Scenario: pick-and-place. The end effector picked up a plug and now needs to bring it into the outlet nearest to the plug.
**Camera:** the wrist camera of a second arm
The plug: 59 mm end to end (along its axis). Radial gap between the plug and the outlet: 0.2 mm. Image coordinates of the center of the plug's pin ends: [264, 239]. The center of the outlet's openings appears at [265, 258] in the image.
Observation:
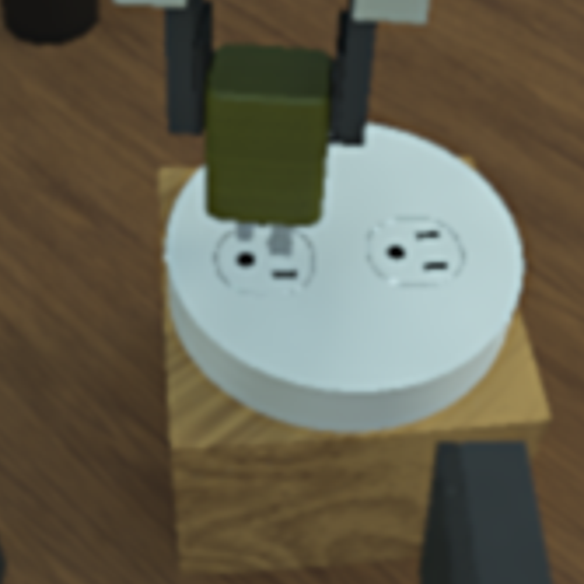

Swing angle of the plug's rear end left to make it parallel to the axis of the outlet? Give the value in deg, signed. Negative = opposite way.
-1
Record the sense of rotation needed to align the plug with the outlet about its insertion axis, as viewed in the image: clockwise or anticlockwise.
anticlockwise
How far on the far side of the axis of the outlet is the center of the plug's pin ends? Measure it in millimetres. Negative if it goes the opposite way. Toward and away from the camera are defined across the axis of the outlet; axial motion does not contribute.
0.9
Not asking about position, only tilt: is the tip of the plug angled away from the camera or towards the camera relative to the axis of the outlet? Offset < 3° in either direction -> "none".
Towards
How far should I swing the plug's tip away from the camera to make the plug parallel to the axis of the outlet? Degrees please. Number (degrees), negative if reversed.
6
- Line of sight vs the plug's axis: 48°
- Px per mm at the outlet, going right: 3.3
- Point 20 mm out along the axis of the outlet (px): [267, 213]
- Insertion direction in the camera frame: [-0.06, 0.69, 0.72]
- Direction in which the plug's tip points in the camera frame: [-0.05, 0.77, 0.64]
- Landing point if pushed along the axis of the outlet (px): [263, 256]
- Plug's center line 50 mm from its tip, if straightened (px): [271, 111]
